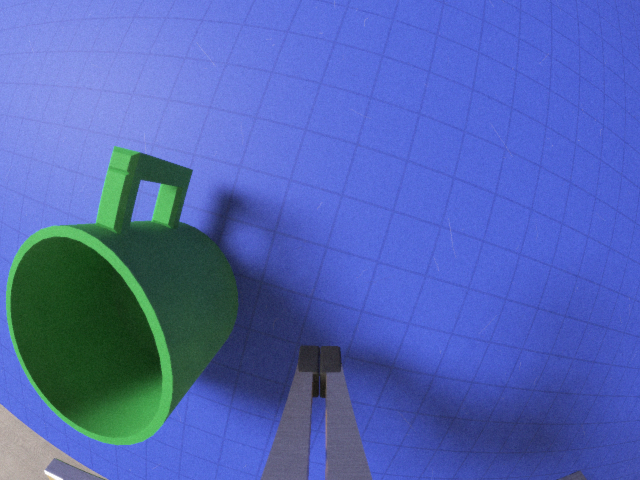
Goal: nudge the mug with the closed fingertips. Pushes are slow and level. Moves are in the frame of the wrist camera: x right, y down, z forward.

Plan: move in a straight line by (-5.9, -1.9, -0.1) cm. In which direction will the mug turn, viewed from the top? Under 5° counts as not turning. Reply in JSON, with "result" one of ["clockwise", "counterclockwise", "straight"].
{"result": "straight"}
